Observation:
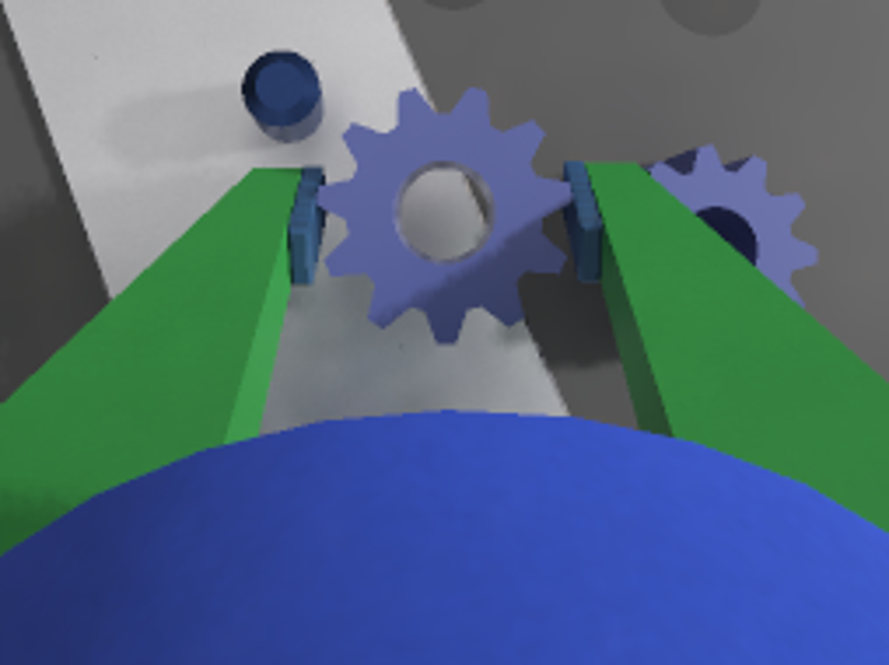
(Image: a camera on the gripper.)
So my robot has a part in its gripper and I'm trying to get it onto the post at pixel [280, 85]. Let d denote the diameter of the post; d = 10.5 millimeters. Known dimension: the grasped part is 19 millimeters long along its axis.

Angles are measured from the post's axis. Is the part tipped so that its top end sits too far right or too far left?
left
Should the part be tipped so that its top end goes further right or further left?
right
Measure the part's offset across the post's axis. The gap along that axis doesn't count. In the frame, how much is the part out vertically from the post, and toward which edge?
17.1 mm, toward the bottom edge
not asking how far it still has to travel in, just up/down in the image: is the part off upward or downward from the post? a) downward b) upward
a
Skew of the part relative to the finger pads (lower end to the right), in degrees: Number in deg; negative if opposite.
0
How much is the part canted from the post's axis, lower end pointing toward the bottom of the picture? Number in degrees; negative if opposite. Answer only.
-3
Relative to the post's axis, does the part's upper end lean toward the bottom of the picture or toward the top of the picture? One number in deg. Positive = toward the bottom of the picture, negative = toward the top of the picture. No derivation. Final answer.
3
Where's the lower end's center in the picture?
[444, 213]
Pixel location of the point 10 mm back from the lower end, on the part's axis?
[444, 212]
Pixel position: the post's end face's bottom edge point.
[279, 109]
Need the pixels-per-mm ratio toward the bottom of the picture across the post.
7.4
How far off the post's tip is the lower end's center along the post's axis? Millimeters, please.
Can't tell exactly when looking along the axis: probably 3 to 18 mm. A side view would help.
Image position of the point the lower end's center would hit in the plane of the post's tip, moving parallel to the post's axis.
[440, 216]
